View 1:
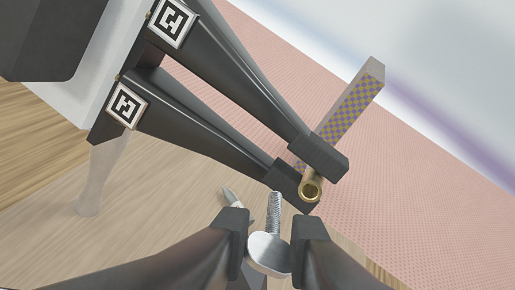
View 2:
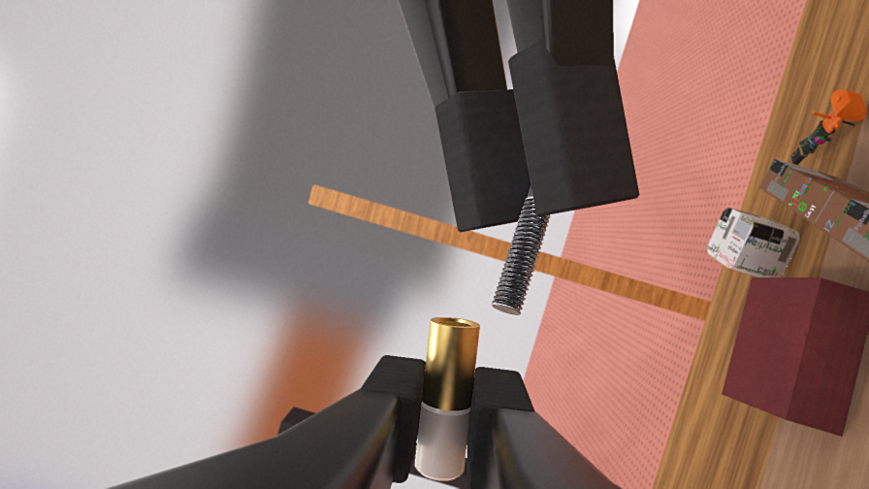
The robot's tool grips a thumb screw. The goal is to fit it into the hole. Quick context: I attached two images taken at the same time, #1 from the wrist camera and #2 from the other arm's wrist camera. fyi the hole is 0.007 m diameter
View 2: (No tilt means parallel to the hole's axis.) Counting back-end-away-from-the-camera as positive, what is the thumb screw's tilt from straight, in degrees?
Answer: 20 degrees
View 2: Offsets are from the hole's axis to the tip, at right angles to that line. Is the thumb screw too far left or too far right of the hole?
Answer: right
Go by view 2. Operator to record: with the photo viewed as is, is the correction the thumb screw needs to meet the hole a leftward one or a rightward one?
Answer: Leftward
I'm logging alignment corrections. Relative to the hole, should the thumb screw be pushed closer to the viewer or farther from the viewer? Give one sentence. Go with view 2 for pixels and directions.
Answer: It should be pushed farther from the viewer.
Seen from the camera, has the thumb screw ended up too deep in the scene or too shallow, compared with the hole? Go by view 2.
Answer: Too shallow
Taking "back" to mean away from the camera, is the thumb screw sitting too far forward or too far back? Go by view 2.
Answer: too far forward
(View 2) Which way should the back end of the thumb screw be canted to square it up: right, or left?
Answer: It should be canted left.
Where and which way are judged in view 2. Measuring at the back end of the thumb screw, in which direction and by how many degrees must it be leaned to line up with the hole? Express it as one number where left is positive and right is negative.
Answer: +11°
